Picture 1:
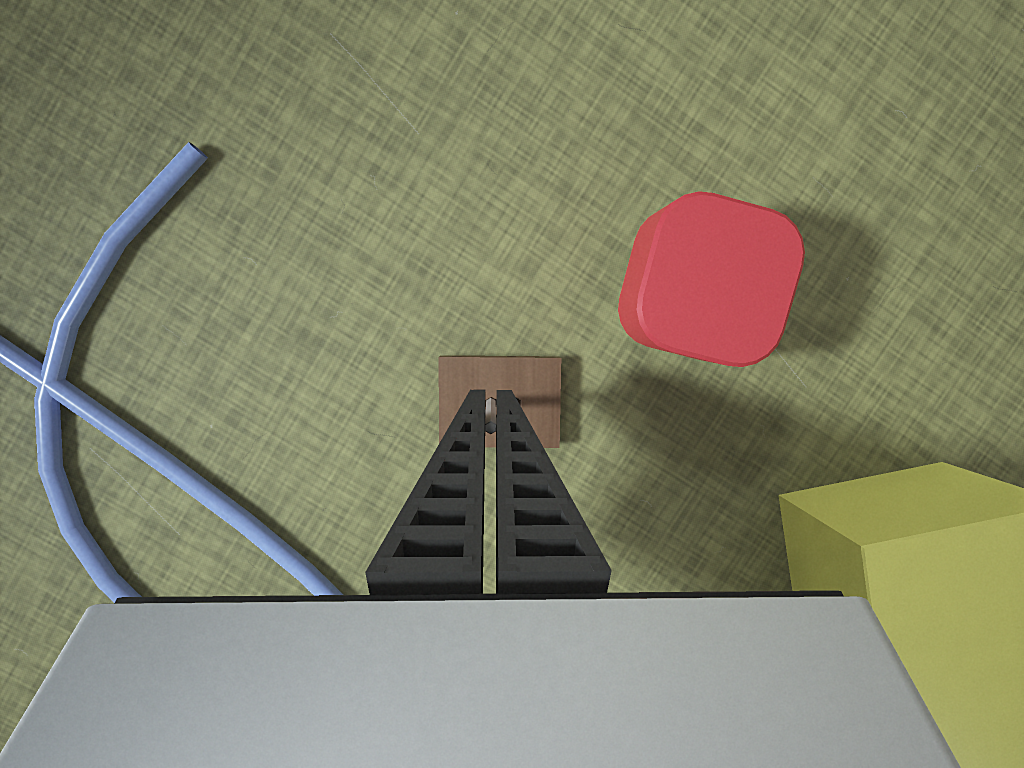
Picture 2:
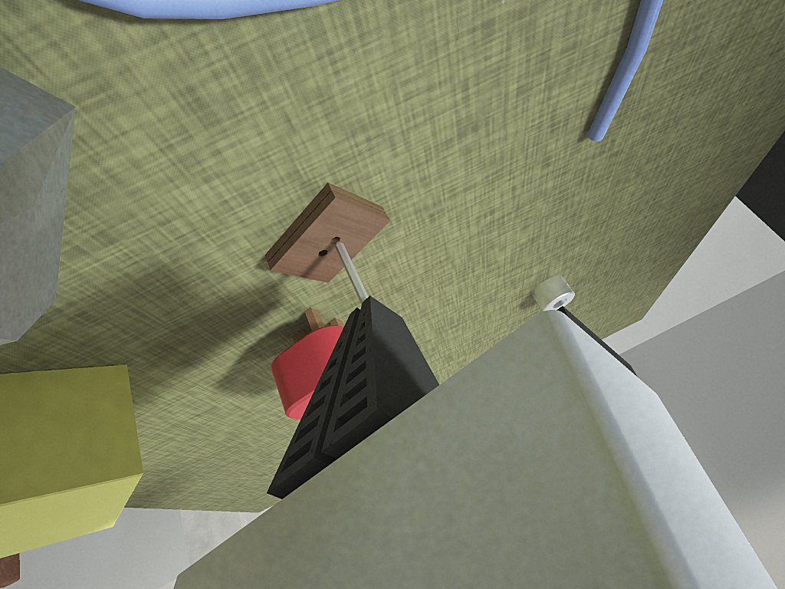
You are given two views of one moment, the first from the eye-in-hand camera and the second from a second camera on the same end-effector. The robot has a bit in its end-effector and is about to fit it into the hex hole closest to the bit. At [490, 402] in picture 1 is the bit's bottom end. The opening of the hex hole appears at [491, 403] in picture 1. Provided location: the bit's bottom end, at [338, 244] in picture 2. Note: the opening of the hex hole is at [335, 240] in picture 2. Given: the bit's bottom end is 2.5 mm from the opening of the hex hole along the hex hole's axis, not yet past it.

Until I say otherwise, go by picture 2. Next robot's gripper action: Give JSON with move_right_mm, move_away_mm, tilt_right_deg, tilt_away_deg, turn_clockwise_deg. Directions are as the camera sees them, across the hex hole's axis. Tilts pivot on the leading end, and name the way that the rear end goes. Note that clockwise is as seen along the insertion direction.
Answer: {"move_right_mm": -0.5, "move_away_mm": -0.3, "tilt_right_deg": 0, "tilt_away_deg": 0, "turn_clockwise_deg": 0}
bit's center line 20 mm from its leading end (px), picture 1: [490, 412]
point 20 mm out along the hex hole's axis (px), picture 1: [491, 412]
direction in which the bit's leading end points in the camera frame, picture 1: [-0.05, -0.10, 0.99]
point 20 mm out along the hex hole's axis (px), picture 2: [353, 279]
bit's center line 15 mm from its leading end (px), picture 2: [352, 274]
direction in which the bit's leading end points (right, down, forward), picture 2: [-0.41, -0.78, 0.47]
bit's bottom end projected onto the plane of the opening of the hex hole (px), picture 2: [336, 240]
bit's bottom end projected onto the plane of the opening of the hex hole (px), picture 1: [490, 401]
